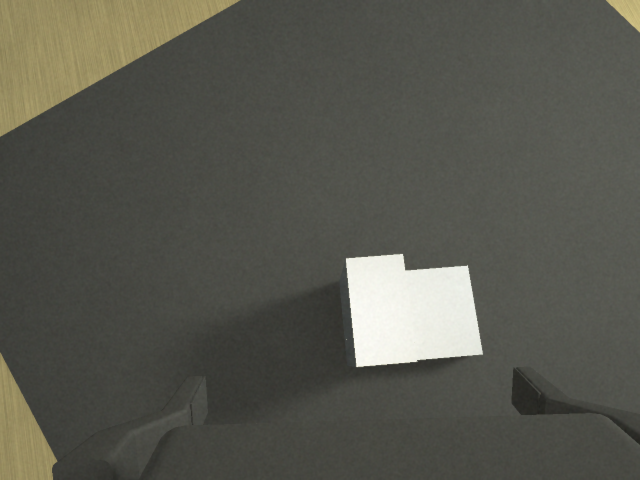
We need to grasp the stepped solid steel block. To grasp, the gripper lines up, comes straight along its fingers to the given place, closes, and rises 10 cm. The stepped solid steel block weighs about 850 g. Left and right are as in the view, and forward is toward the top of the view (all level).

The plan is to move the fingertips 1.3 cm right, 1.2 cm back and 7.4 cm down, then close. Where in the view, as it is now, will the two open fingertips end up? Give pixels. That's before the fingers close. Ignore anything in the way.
(265, 408) and (478, 402)

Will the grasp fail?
Yes.

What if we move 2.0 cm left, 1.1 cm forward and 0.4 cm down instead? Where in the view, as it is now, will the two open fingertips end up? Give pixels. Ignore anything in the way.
(154, 360) and (448, 352)

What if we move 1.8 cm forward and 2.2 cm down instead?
(222, 343) and (484, 336)

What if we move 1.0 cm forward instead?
(208, 365) and (509, 357)

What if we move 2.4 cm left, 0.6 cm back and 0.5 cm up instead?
(130, 415) and (449, 405)

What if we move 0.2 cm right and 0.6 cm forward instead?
(212, 376) and (515, 367)

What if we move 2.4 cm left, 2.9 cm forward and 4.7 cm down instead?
(183, 319) and (412, 313)

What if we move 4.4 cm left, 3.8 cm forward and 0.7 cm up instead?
(82, 282) and (384, 274)
